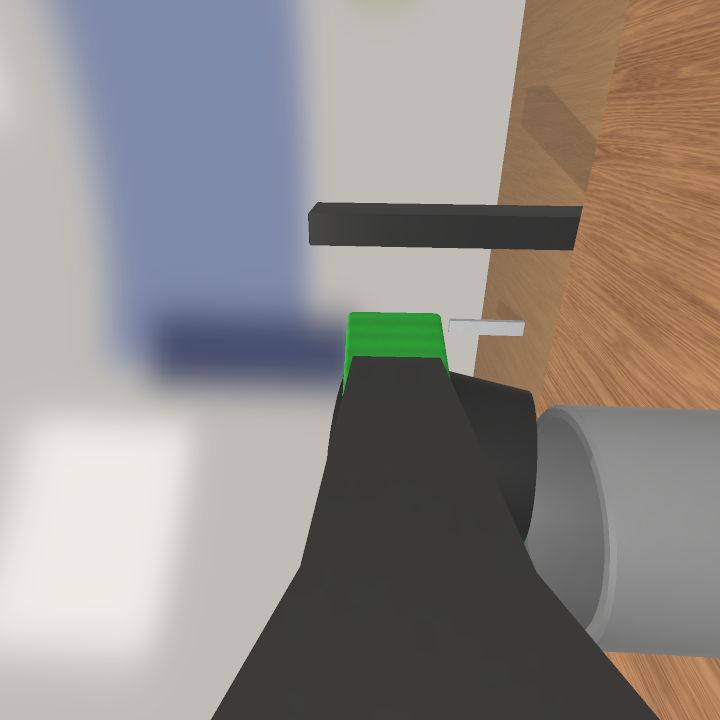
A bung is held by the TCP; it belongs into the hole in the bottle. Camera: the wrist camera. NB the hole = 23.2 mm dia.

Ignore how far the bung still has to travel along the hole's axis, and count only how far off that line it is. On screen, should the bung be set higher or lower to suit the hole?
lower
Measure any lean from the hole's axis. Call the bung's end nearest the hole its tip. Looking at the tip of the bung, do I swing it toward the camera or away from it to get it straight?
Away
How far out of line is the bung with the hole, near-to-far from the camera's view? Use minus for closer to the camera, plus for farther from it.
+3.1 mm
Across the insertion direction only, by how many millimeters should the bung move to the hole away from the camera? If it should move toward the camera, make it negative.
-3.1 mm
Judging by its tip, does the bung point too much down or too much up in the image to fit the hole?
down
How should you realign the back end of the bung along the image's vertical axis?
Tilt it down
